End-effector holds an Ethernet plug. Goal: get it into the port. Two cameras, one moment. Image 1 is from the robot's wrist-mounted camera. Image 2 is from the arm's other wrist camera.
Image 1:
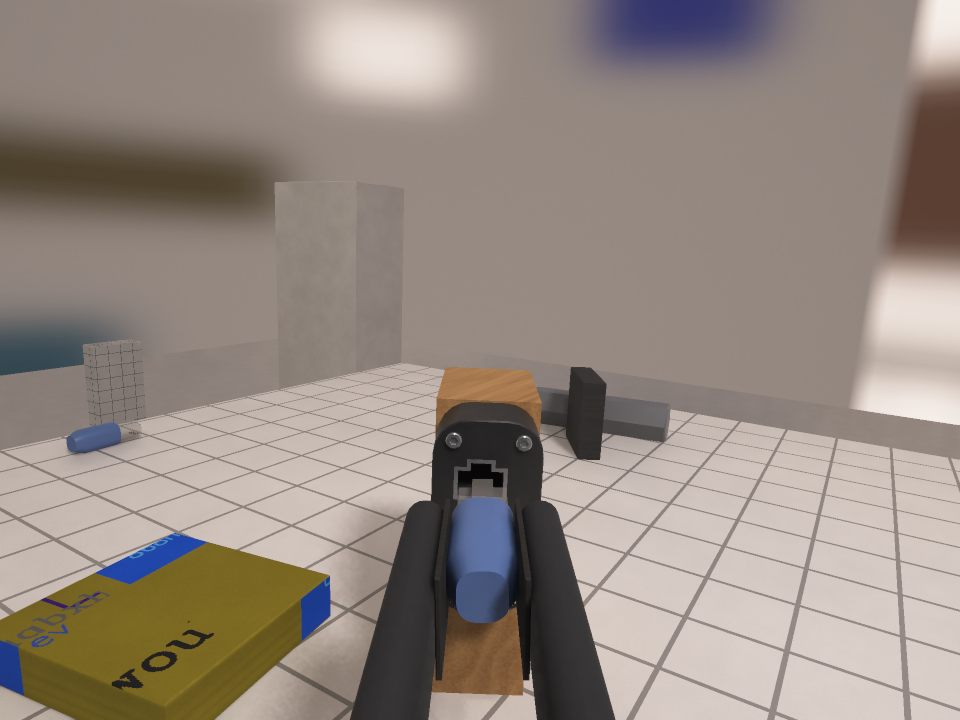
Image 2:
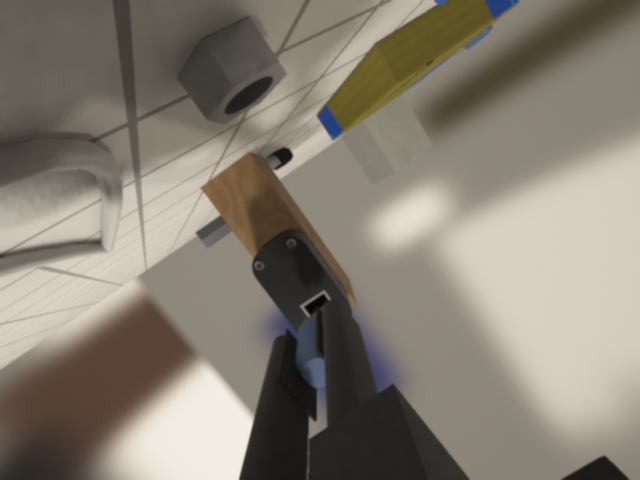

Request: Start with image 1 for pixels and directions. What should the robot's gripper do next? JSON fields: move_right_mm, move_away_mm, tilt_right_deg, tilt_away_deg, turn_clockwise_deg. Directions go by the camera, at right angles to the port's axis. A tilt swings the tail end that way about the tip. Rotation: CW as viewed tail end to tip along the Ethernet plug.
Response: {"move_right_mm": -0.6, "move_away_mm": 0.8, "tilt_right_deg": 0, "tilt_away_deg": 0, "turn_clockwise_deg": 3}
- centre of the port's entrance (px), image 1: (480, 484)
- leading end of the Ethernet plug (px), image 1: (482, 500)
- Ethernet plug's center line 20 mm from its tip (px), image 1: (482, 537)
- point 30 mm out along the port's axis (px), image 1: (479, 535)
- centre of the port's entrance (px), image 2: (317, 305)
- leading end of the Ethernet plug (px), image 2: (317, 318)
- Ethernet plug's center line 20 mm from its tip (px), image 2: (317, 339)
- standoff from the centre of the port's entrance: 12.4 mm
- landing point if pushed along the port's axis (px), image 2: (317, 307)
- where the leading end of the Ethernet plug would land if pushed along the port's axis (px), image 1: (482, 481)
